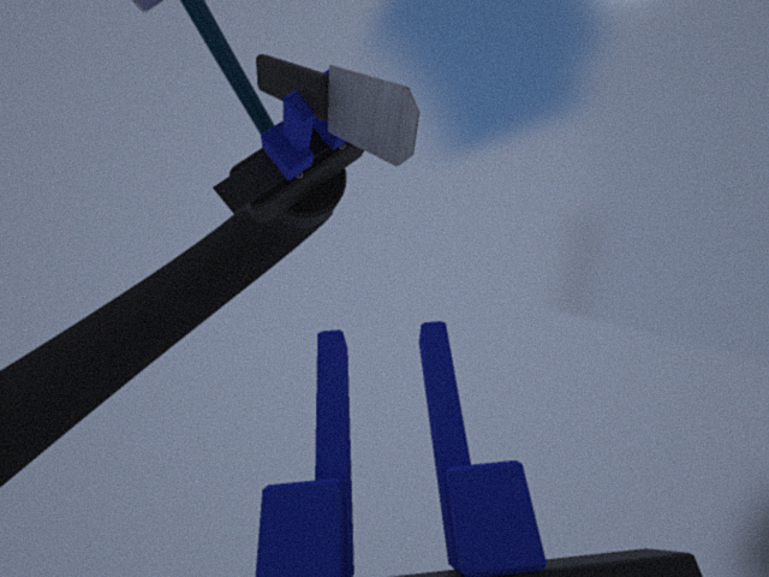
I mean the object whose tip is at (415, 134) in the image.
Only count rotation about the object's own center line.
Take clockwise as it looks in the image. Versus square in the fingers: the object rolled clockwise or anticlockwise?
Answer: clockwise
